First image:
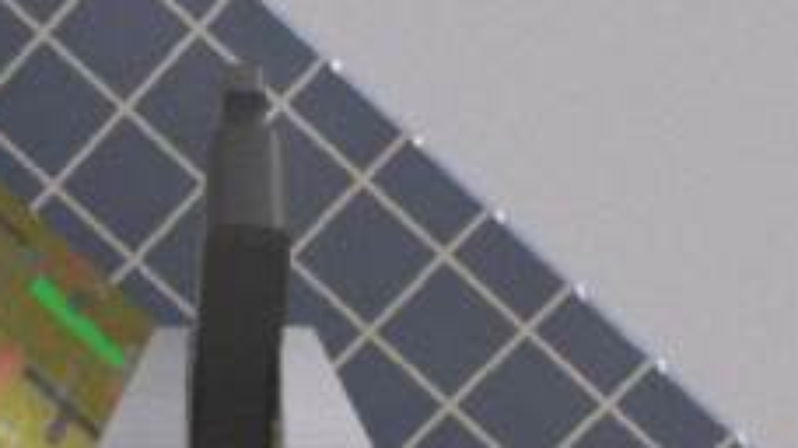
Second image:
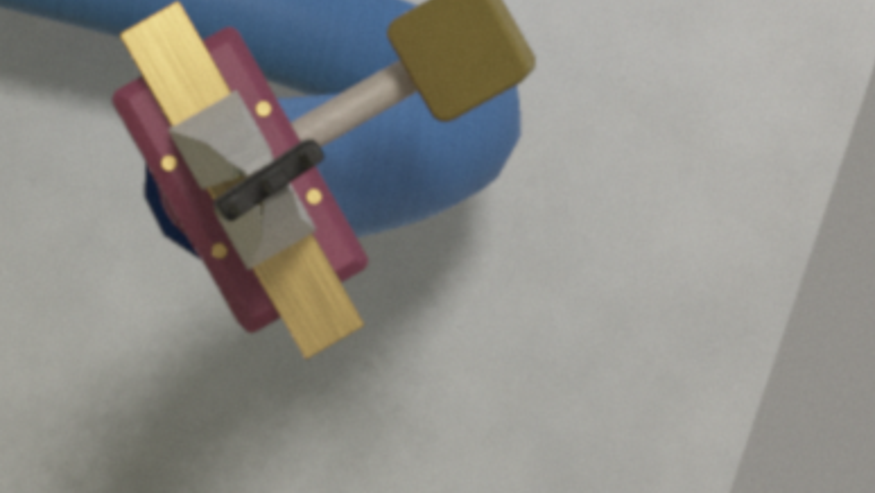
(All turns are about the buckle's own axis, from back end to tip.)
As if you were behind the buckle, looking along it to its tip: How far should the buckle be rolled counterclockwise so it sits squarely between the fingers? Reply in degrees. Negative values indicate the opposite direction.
4
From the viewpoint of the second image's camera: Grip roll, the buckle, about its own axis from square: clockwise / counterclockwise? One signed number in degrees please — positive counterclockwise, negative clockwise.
4
